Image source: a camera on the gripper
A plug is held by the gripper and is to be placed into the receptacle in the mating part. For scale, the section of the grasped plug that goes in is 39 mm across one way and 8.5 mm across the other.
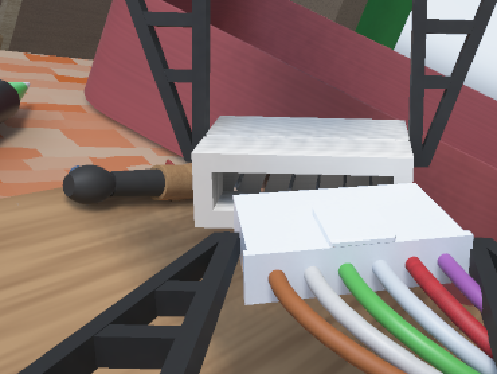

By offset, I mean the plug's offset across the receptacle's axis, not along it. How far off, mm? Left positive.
-6 mm

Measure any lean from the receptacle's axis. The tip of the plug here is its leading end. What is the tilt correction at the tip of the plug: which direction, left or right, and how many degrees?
Right, 14.6°

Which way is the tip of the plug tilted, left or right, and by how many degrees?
Left, 14.6 degrees

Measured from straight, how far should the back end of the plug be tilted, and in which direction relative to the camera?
3.0°, away from the camera

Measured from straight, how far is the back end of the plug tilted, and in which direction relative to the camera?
3.0°, toward the camera
